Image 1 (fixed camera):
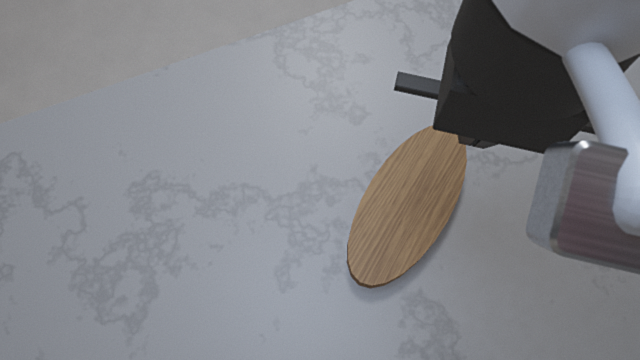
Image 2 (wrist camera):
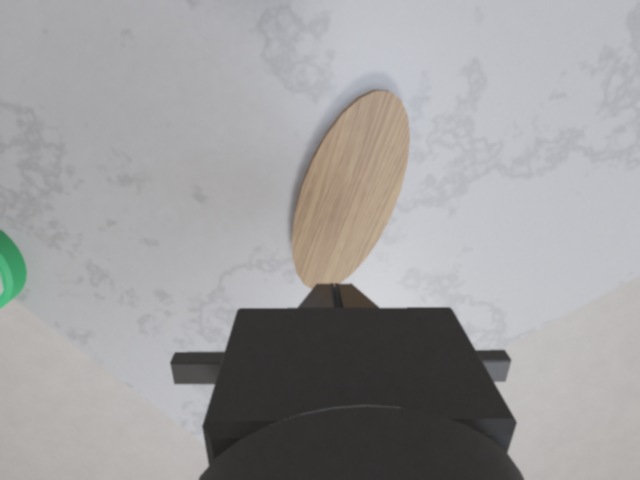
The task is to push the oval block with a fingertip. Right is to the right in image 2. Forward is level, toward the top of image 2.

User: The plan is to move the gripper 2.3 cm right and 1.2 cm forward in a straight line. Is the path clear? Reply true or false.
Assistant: true
